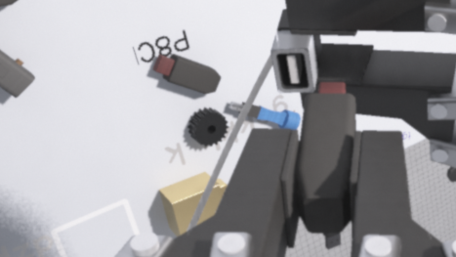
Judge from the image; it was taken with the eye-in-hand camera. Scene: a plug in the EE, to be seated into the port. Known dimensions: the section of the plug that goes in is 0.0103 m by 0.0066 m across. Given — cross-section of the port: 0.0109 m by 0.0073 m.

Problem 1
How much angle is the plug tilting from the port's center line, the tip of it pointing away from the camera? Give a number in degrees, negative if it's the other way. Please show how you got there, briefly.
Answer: Tip at (332, 97)
30 mm back along its center line: (326, 180)
If it were straight, that would be at (322, 174)
The difference has a component of 5.5 px farther from the camera
At about 3.42 px/mm, that's 5.5 / 3.42 = 1.6 mm
Its rear end leans asin(1.6 / 30) = 3° that way, so its tip points closer to the camera
Answer: -3
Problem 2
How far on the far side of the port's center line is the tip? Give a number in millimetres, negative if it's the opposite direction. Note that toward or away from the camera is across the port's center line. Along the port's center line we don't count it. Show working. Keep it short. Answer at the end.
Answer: Tip at (332, 97), port at (292, 71)
Gap along the axis ≈ 4.5 mm
Pushed straight in, it lands at (334, 88)
Its miss has a component of 9.2 px farther from the camera
Scale that way ≈ 3.23 px/mm
Offset = 9.2 / 3.23 = 2.8 mm
Answer: 2.8
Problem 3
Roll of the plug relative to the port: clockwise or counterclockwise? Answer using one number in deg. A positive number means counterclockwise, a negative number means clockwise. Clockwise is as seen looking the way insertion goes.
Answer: -4
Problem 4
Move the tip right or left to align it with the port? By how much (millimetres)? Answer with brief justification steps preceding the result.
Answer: Tip at (332, 97), port at (292, 71)
Gap along the axis ≈ 4.5 mm
Pushed straight in, it lands at (334, 88)
Its miss has a component of 43.7 px right
Scale that way ≈ 3.89 px/mm
Offset = 43.7 / 3.89 = 11.2 mm
Answer: Left, 11.2 mm
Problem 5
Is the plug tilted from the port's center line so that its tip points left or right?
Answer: Left
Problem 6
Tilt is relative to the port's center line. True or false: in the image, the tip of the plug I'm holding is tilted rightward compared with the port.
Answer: False
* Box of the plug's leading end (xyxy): [318, 81, 346, 113]
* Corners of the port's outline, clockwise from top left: (275, 53), (304, 52), (309, 88), (281, 89)
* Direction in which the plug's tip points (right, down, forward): [-0.02, -0.63, 0.77]
